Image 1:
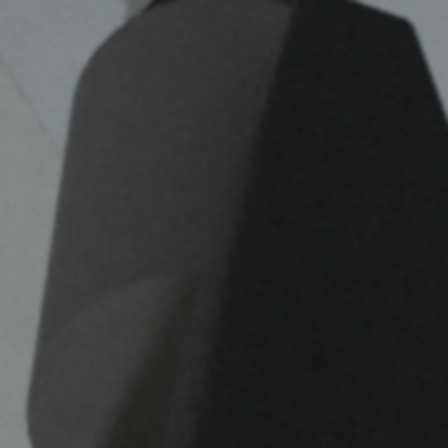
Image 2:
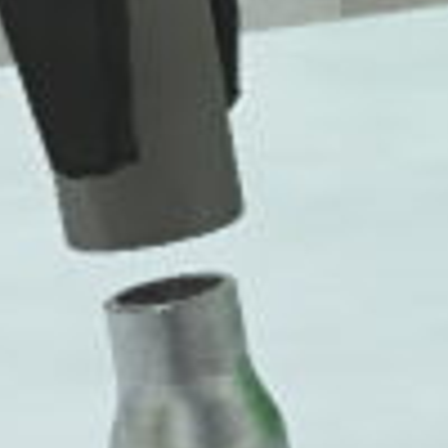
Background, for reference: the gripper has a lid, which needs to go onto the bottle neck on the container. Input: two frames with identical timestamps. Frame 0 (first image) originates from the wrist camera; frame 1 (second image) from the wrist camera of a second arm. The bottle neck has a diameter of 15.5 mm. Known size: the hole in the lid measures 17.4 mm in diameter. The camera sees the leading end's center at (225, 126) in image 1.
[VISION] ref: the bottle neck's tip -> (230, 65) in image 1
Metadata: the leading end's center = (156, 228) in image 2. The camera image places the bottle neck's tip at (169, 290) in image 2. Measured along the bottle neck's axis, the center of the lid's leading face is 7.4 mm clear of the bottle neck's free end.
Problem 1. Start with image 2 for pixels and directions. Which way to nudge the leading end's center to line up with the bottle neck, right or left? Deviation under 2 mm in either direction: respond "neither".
neither
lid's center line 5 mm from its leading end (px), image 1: (223, 170)
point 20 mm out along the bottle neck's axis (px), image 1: (223, 239)
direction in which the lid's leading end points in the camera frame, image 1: [0.11, -0.41, 0.91]
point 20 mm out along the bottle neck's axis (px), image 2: (138, 121)
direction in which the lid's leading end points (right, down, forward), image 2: [0.15, 0.98, 0.14]
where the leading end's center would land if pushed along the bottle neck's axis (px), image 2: (167, 290)
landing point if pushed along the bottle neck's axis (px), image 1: (227, 67)
